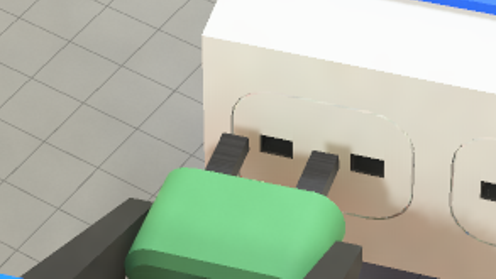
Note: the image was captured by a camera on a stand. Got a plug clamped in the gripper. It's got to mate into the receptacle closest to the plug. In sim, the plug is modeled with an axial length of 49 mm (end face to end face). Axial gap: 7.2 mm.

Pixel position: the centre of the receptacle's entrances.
(321, 156)

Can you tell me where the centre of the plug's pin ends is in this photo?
(281, 148)

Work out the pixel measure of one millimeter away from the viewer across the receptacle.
2.9

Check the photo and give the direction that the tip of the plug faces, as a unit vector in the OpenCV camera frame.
[0.39, -0.59, 0.70]

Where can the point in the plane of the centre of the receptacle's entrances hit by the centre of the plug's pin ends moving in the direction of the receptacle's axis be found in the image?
(289, 127)

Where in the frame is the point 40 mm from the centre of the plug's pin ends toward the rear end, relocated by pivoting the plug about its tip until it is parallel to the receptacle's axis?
(233, 270)

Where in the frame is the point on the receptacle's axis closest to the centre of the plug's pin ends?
(313, 177)

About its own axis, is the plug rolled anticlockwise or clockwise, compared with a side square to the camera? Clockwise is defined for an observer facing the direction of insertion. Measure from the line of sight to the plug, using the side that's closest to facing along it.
anticlockwise

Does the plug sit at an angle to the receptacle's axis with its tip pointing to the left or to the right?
right

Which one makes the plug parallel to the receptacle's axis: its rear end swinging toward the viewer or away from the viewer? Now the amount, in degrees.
toward, 1°

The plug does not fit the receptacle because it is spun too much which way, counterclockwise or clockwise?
counterclockwise

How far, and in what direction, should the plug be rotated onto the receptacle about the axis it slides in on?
4 degrees clockwise

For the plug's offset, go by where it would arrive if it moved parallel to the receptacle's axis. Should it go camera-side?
No.

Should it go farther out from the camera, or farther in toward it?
Farther out from the camera, 5.0 mm.
